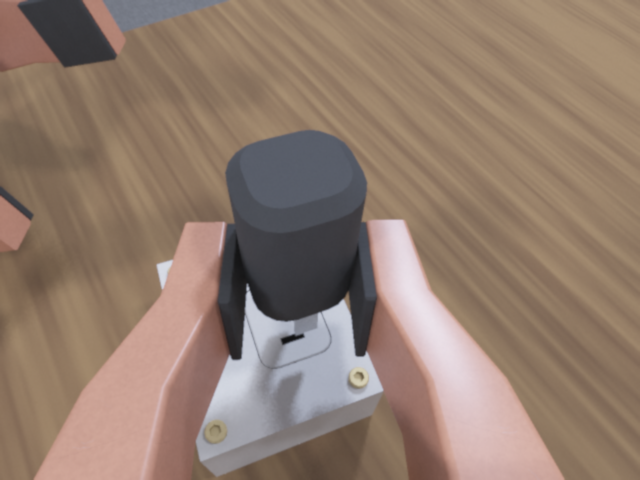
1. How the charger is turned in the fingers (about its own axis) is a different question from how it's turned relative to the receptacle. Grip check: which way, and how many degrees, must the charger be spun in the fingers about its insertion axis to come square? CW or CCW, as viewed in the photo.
CW 19°

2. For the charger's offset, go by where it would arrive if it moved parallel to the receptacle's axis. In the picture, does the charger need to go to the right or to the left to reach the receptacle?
It needs to go to the left.

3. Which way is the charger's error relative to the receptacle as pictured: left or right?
Right

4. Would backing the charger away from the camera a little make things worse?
No
